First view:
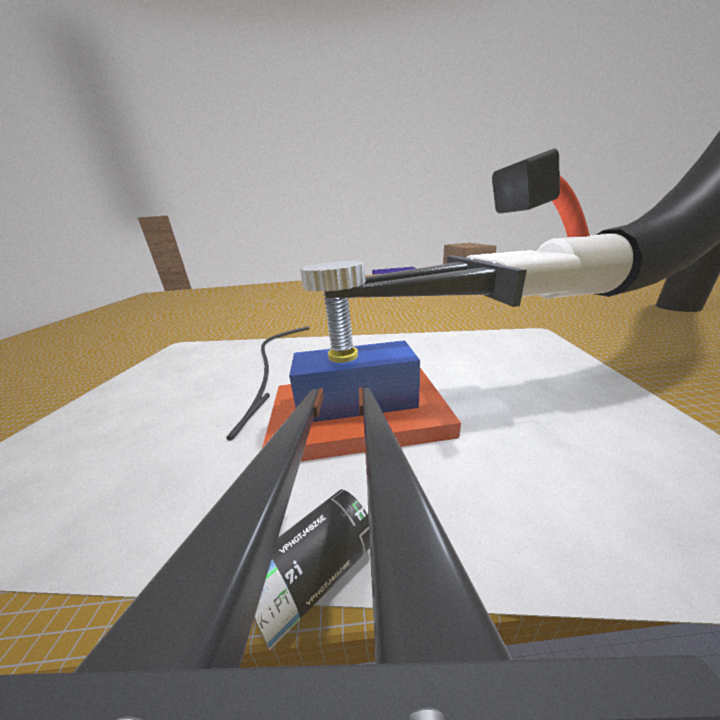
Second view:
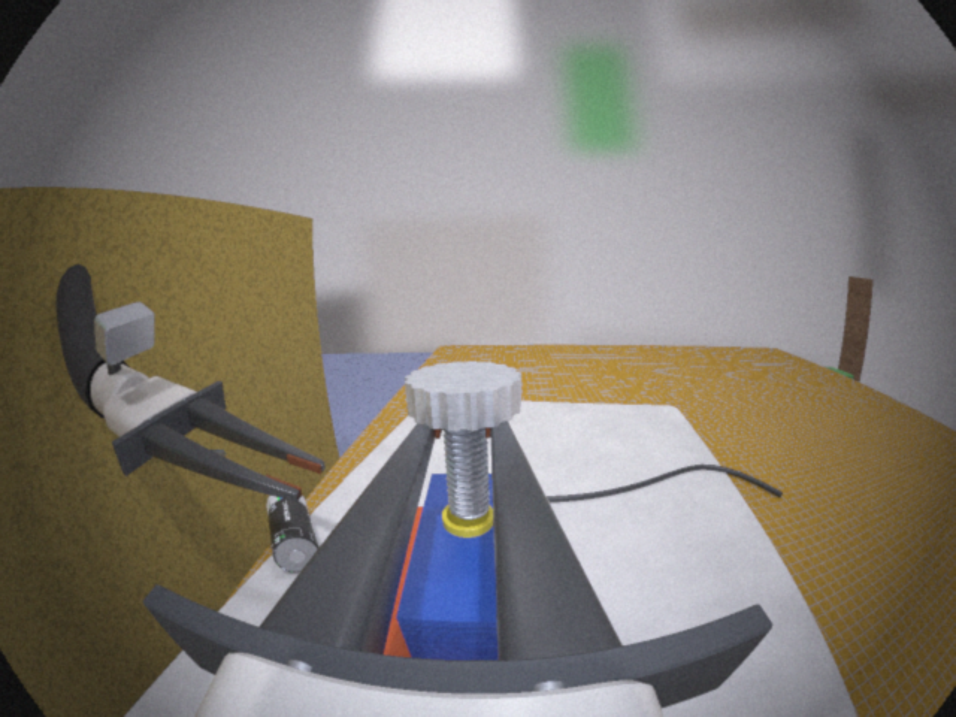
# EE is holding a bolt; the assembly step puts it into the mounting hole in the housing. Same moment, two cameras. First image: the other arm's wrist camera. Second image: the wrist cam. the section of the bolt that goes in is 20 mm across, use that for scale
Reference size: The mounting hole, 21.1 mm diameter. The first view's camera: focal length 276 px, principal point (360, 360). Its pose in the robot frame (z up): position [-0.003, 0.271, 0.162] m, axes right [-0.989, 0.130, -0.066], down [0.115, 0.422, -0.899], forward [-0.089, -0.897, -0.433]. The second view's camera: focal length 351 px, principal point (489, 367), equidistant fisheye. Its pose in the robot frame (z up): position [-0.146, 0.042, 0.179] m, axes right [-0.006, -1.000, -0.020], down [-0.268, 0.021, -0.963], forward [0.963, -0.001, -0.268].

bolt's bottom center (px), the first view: (342, 347)
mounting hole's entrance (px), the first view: (342, 351)
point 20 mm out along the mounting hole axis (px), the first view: (340, 329)
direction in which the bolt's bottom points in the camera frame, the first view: [0.08, 0.90, 0.43]
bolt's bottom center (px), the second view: (469, 507)
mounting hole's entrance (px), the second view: (467, 513)
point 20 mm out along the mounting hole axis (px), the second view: (465, 480)
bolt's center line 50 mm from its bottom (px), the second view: (464, 412)
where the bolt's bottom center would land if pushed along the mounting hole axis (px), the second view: (469, 513)
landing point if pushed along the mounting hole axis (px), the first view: (342, 350)
